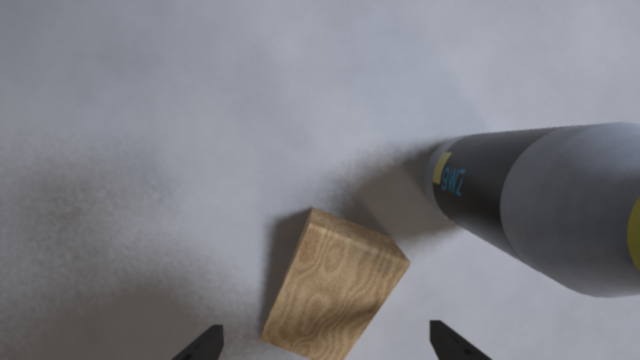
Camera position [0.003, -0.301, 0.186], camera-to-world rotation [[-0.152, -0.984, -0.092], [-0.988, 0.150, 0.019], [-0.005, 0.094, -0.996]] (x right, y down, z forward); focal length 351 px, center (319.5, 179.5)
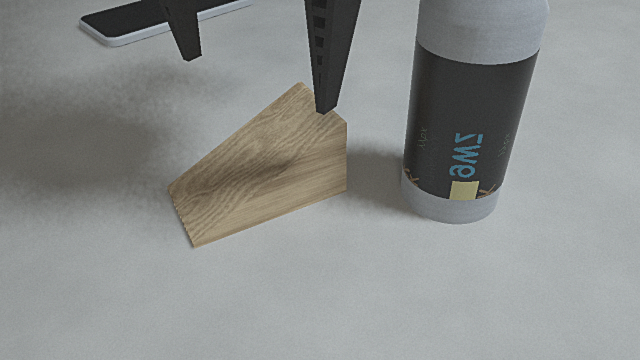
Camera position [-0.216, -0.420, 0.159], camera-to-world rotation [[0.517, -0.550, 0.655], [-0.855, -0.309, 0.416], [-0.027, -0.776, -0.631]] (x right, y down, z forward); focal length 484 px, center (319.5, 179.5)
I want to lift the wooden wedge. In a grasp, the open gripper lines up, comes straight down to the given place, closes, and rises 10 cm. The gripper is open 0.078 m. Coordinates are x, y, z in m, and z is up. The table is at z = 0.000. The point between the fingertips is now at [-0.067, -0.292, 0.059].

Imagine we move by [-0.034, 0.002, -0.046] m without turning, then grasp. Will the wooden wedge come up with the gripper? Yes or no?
No

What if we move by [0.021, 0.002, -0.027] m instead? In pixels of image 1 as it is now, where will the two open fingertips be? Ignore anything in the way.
[228, 259] and [401, 255]

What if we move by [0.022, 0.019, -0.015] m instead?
[179, 272] and [367, 267]
